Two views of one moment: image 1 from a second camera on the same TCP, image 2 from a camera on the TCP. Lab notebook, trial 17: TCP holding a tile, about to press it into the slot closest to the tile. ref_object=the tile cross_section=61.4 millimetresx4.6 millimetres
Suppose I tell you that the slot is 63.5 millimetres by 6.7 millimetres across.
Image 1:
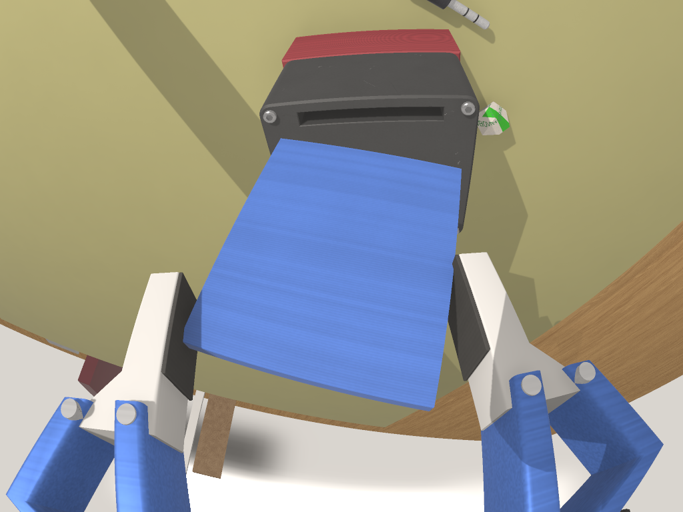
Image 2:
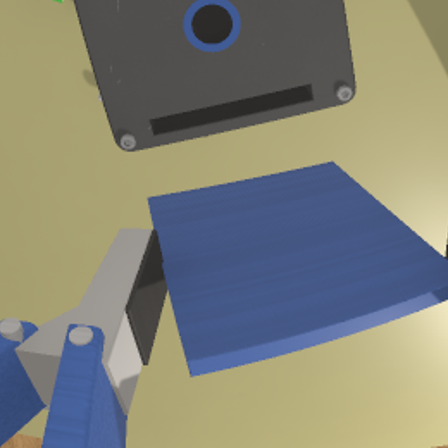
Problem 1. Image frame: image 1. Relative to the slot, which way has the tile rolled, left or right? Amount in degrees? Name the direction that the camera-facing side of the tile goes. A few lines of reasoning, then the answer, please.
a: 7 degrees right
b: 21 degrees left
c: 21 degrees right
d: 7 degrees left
Across its leading end, its midline runs from (281, 143) to (460, 173)
Matched to the slot, that would run from (283, 151) to (461, 165)
So it's rolled about 7° right
Answer: a
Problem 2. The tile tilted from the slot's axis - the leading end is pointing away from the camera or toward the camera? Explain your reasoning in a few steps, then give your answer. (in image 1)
If it were straight, the tile would be seen about 36° from end-on
It's seen about 42° from end-on
Its rear end leans 42 - 36 = 6° away from the camera, so its leading end points toward the camera
Answer: toward
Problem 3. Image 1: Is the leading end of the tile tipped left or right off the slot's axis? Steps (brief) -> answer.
Leading end at (368, 155)
50 mm back along its center line: (327, 285)
If it were straight, that would be at (360, 278)
The difference has a component of 32.7 px left
At about 4.06 px/mm, that's 32.7 / 4.06 = 8.1 mm
Its rear end leans asin(8.1 / 50) = 9° that way, so its leading end points right
Answer: right
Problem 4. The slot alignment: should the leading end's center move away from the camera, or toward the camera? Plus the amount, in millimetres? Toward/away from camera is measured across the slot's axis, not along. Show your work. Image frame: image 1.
Image 1: leading end at (368, 155), slot at (370, 115)
Image 2: leading end at (243, 186), slot at (231, 110)
Let g be the gap along the axis, d the offset away from image 1's camera, and s the offset to the right in image 1
s ≈ 0.2 mm
In image 1 it looks 13.6 mm out along the axis: 0.49 g + 0.87 d = 13.6
In image 2 it looks 24.5 mm out along the axis: 0.4 g - 0.91 d - 0.09 s = 24.5
Solving: g = 42.5 mm, d = -8.3 mm
Answer: away, 8.3 mm
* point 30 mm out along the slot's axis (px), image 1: (368, 154)
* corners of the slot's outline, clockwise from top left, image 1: (297, 113), (444, 107), (443, 120), (300, 125)
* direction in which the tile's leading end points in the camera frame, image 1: [0.25, -0.81, 0.53]
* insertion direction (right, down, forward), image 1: [0.09, -0.77, 0.63]
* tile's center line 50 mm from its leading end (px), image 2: (297, 267)
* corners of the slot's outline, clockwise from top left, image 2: (148, 120), (310, 84), (313, 99), (153, 135)
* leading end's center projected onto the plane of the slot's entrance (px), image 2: (232, 130)
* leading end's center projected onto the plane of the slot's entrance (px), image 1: (371, 98)
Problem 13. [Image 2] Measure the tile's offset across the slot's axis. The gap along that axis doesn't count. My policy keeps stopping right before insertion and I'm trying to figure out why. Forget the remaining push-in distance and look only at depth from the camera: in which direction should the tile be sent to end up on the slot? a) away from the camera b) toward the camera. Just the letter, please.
b
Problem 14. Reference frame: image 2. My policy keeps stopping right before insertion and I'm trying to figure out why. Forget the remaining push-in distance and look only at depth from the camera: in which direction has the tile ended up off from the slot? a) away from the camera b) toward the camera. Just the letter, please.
a
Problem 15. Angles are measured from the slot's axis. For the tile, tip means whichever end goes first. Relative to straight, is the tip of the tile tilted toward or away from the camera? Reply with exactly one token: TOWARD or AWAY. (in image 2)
AWAY
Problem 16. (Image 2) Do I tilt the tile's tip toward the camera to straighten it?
Yes.
